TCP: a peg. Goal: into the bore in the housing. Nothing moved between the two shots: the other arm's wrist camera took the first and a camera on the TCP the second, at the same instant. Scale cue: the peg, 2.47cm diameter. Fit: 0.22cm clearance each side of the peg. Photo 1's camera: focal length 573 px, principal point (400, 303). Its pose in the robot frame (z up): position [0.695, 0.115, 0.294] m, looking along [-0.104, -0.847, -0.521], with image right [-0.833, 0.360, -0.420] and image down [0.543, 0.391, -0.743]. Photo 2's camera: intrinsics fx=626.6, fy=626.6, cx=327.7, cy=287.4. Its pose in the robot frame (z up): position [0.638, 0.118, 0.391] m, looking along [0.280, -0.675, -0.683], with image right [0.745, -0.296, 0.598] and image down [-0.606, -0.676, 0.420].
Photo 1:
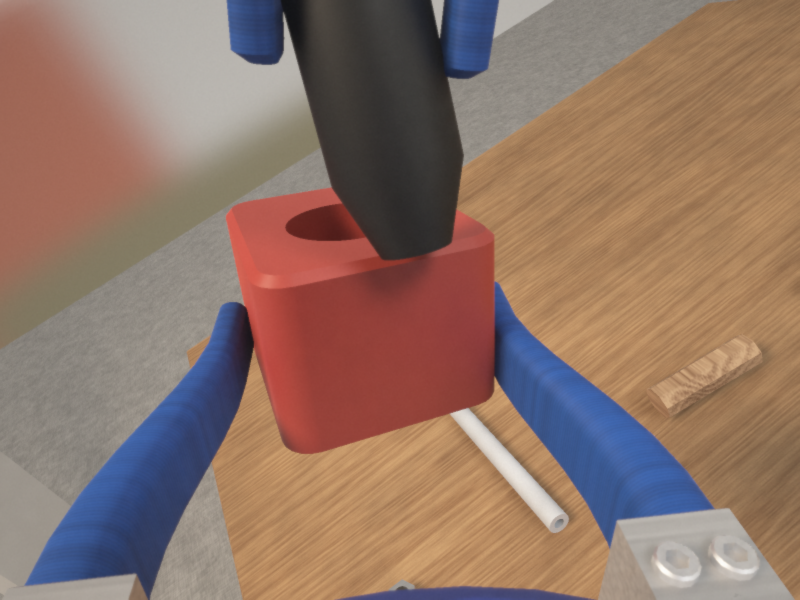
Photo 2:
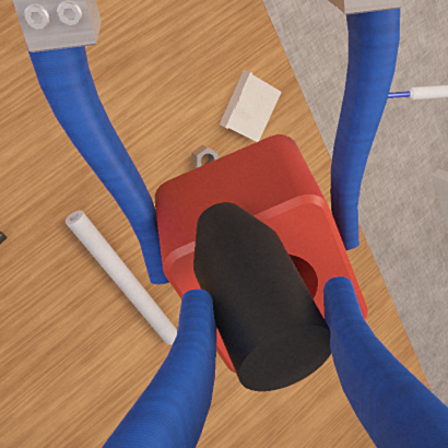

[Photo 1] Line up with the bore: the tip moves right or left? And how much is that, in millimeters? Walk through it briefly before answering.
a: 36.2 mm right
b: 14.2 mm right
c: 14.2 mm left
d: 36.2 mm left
Tip at (416, 249), bore at (346, 219)
Gap along the axis ≈ 2.9 mm
Pushed straight in, it lands at (417, 263)
Its miss has a component of 65.8 px right
Scale that way ≈ 4.65 px/mm
Offset = 65.8 / 4.65 = 14.2 mm
Final answer: c
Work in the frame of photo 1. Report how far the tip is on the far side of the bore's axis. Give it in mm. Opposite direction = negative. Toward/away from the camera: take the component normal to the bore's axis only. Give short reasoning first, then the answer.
Photo 1: tip at (416, 249), bore at (346, 219)
Photo 2: tip at (220, 221), bore at (274, 290)
Let g be the gap along the axis, d the offset away from photo 1's camera, and s the offset to the right in photo 1
s ≈ 14.1 mm
In photo 1 it looks -6.9 mm out along the axis: 0.95 g + 0.3 d - 0.02 s = -6.9
In photo 2 it looks -23.3 mm out along the axis: 0.66 g + 0.74 d - 0.13 s = -23.3
Solving: g = 3.1 mm, d = -31.7 mm
Final answer: -31.7
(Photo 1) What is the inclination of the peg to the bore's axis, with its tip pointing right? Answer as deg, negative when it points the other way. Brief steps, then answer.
Tip at (416, 249)
30 mm back along its center line: (376, 84)
If it were straight, that would be at (405, 79)
The difference has a component of 27.9 px left
At about 5.87 px/mm, that's 27.9 / 5.87 = 4.8 mm
Its rear end leans asin(4.8 / 30) = 9° that way, so its tip points right
Final answer: 9
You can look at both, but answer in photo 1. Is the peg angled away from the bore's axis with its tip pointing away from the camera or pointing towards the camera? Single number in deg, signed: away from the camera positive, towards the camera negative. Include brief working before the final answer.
If it were straight, the peg would be seen about 69° from end-on
It's seen about 80° from end-on
Its rear end leans 80 - 69 = 11° away from the camera, so its tip points towards the camera
Final answer: -11
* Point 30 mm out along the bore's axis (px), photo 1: (330, 86)
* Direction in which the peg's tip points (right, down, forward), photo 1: [0.24, 0.94, 0.26]
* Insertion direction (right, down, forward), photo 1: [0.07, 0.89, 0.44]
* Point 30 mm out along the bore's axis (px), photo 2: (296, 355)
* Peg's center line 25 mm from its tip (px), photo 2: (251, 284)
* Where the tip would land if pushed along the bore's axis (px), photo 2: (218, 215)
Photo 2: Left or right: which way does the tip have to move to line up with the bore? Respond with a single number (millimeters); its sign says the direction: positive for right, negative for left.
9.5
